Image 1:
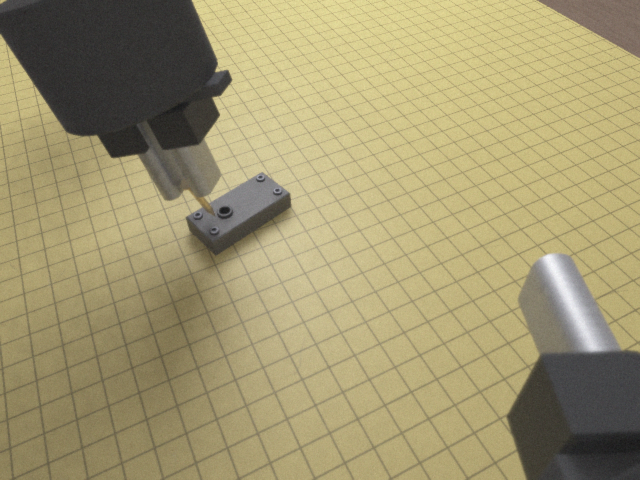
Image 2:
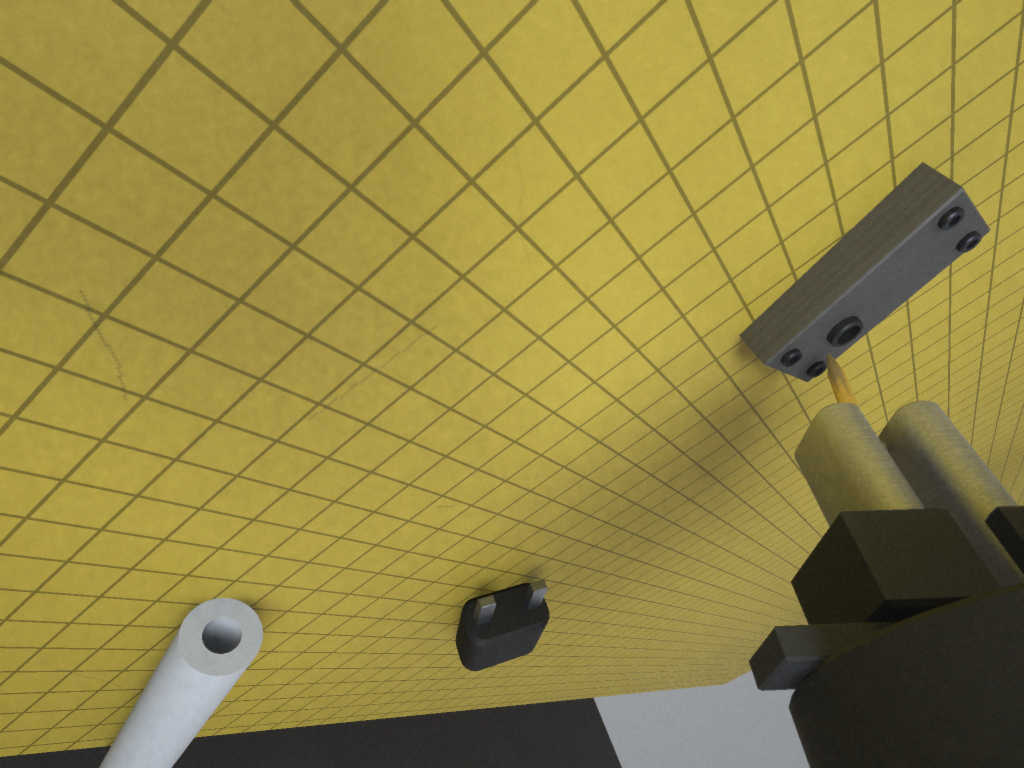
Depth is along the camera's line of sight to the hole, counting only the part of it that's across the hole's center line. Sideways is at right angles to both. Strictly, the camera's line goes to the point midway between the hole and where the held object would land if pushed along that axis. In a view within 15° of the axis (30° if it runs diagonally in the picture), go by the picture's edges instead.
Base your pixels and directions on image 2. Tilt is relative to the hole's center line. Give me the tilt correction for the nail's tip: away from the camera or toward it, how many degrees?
Toward the camera, 8.6°
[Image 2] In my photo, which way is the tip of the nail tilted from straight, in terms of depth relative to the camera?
Away from the camera
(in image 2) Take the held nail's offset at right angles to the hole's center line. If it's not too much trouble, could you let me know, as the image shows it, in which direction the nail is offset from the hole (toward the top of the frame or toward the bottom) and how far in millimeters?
Toward the bottom of the frame, 6.9 mm
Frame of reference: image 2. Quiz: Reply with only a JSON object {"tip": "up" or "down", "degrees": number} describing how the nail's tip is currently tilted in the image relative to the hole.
{"tip": "up", "degrees": 18.3}
